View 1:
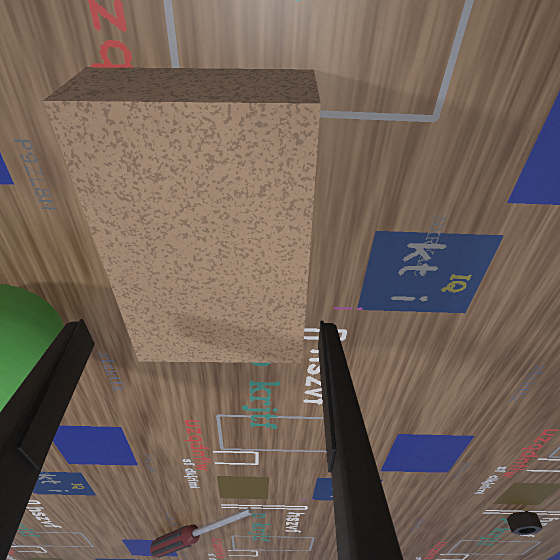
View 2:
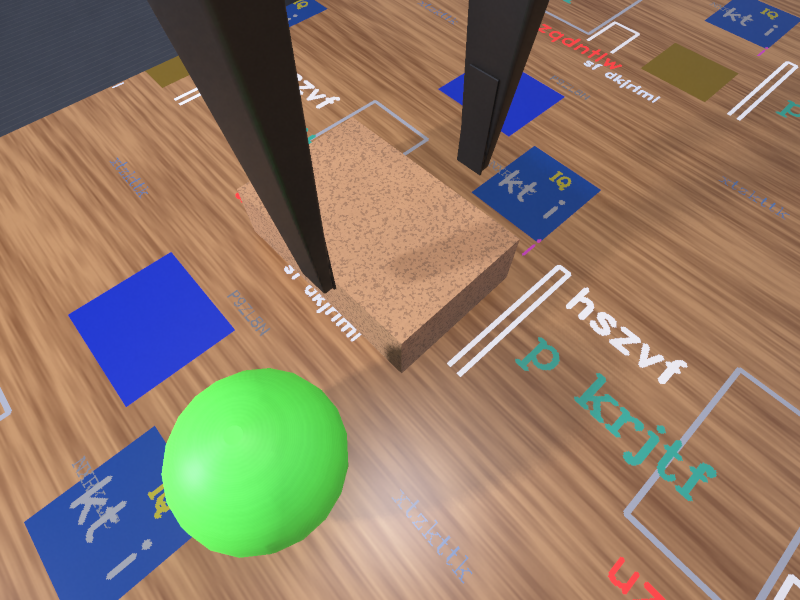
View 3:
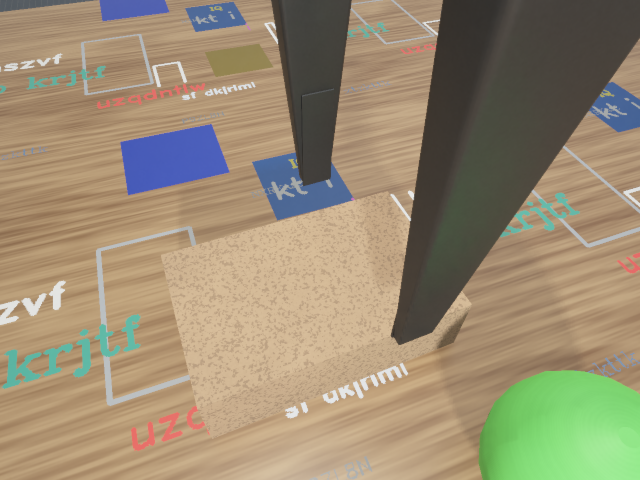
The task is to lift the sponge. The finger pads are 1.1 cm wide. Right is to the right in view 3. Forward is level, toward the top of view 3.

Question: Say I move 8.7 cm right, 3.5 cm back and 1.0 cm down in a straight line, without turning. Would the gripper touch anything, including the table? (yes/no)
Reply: yes
